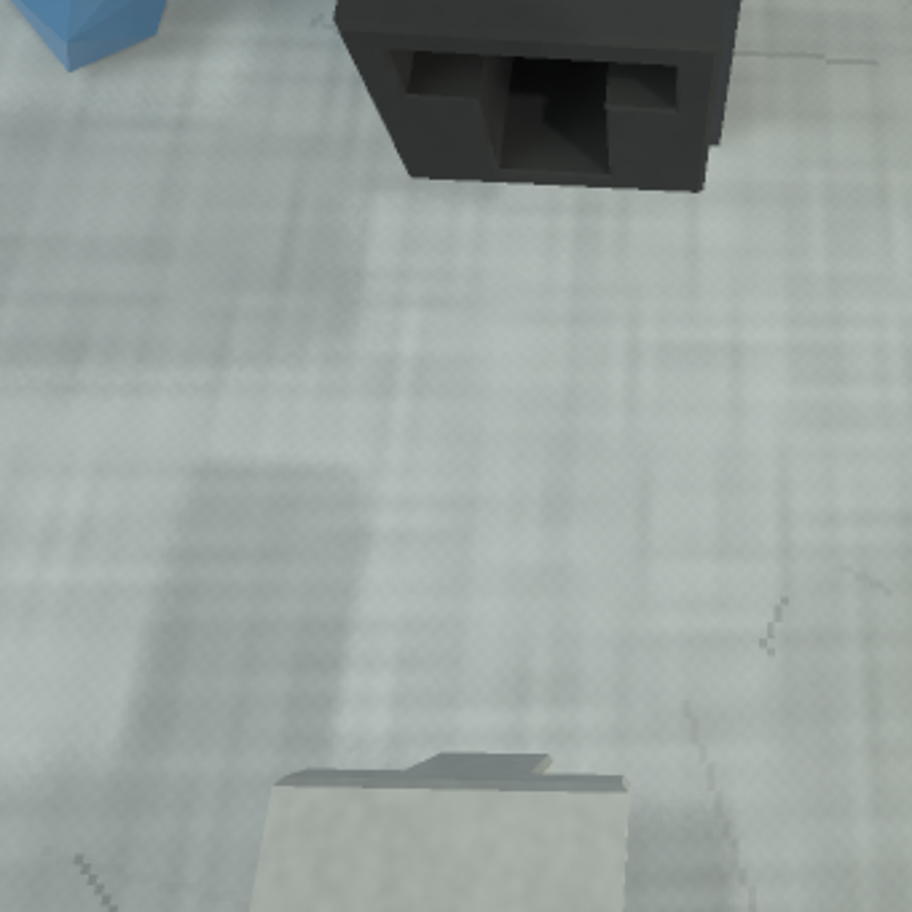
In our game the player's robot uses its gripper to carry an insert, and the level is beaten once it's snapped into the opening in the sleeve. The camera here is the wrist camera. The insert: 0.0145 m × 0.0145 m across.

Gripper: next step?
It's lined up and straight, so guide it straight in.

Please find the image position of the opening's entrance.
(544, 123)

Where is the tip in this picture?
(477, 764)

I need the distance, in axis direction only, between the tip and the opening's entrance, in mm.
34.0

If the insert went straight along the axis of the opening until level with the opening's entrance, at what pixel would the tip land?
(549, 120)

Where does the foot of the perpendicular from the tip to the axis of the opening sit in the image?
(472, 764)
